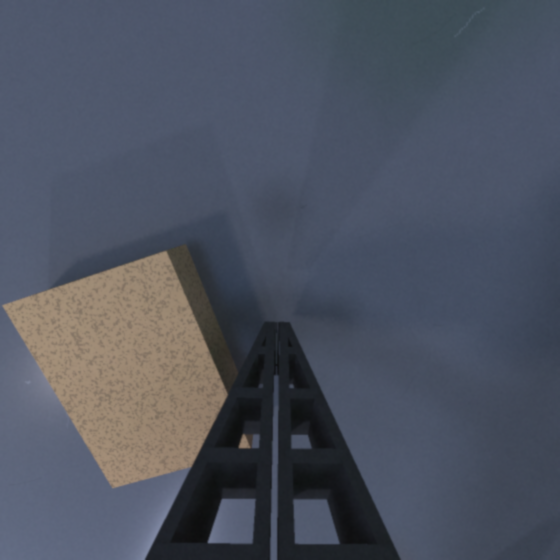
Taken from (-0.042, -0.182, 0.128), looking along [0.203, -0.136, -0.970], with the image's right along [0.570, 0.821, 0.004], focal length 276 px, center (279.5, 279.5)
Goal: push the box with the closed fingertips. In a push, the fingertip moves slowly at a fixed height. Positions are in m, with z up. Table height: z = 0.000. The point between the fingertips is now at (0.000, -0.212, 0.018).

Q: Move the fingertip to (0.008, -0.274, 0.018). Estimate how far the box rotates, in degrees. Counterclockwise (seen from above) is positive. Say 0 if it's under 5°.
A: -34
